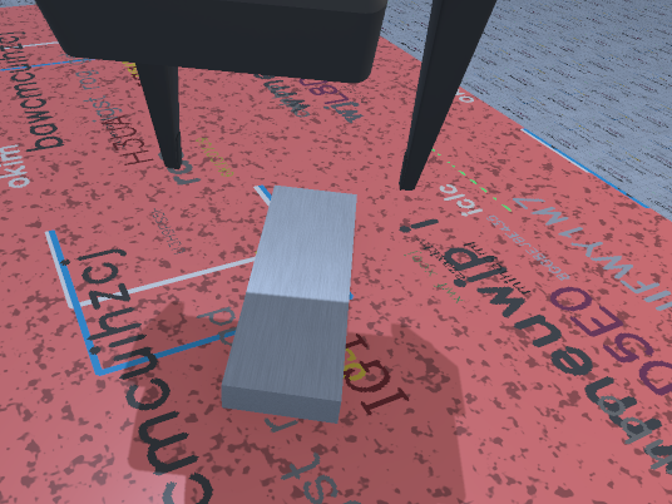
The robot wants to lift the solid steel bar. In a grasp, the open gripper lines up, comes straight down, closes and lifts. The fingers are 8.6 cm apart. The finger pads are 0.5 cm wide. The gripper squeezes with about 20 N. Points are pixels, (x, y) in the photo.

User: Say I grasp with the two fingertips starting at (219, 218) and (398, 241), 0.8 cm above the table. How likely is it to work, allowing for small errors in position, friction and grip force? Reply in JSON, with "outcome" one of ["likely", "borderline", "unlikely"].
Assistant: {"outcome": "borderline"}
